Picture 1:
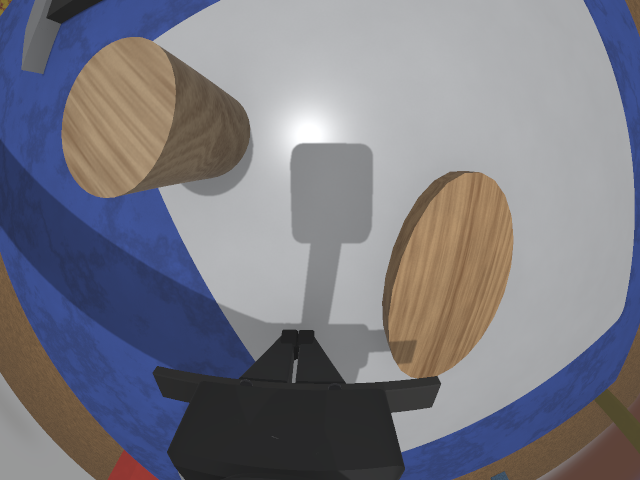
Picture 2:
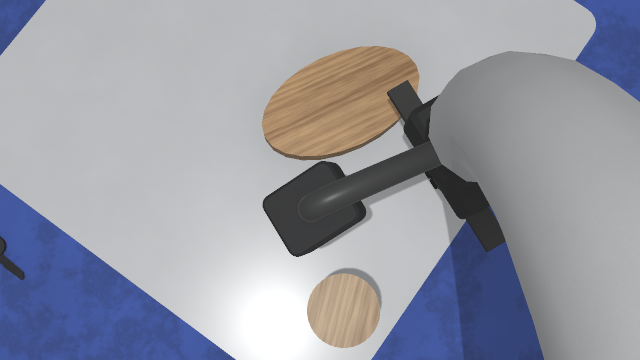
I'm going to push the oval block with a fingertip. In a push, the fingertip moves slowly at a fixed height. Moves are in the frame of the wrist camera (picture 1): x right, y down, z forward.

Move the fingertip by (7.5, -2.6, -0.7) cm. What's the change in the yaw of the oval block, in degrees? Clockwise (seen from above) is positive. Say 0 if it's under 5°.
0
